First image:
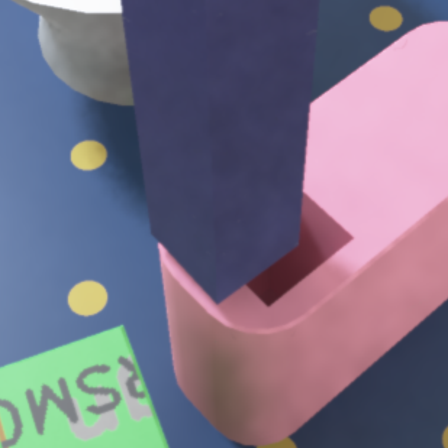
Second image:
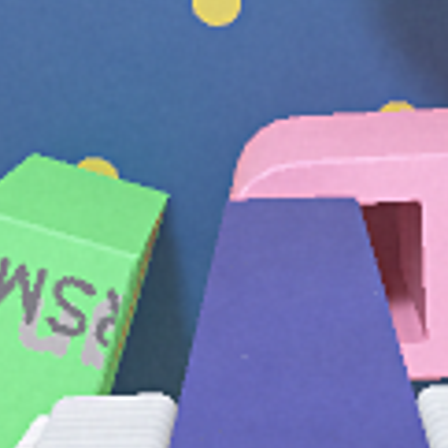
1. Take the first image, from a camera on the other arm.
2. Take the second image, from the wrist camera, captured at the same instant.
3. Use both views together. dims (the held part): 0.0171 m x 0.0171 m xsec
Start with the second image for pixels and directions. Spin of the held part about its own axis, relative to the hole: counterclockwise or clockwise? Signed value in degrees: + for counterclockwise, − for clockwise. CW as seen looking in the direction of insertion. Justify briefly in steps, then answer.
Across its tip, its midline runs from (228, 263) to (357, 259)
Matched to the hole, that would run from (229, 265) to (357, 257)
So it's rolled about 2° clockwise
Final answer: -2
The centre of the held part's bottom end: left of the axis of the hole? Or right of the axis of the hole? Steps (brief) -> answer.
Tip at (293, 261), hole at (352, 275)
Gap along the axis ≈ 3.1 mm
Pushed straight in, it lands at (293, 256)
Its miss has a component of 58.9 px left
Scale that way ≈ 7.39 px/mm
Offset = 58.9 / 7.39 = 8.0 mm
Final answer: Left
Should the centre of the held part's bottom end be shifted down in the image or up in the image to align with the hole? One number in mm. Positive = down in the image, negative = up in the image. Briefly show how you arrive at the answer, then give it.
Tip at (293, 261), hole at (352, 275)
Gap along the axis ≈ 3.1 mm
Pushed straight in, it lands at (293, 256)
Its miss has a component of 19.3 px up in the image
Scale that way ≈ 7.3 px/mm
Offset = 19.3 / 7.3 = 2.6 mm
Final answer: 2.6
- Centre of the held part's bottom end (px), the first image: (224, 239)
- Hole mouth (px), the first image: (272, 233)
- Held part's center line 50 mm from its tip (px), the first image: (219, 39)
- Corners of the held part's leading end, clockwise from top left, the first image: (151, 233), (231, 178), (298, 244), (217, 305)
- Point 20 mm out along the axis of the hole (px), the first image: (275, 167)
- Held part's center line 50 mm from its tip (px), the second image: (296, 372)
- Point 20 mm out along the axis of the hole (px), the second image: (359, 313)
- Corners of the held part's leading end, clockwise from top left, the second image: (226, 199), (356, 195), (359, 323), (231, 326)
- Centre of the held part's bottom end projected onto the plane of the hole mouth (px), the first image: (224, 248)
